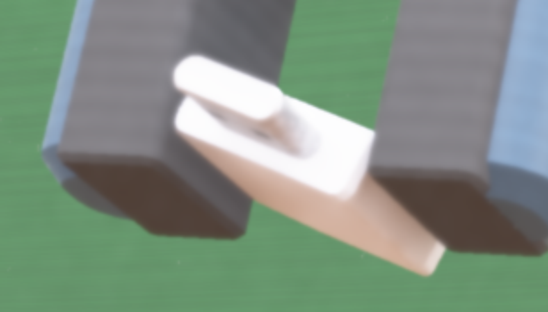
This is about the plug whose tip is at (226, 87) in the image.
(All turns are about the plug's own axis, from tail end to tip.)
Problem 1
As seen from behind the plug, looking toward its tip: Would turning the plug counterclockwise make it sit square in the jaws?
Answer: No

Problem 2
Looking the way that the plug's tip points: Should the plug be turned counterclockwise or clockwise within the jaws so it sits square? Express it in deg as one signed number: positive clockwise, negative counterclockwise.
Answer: 18
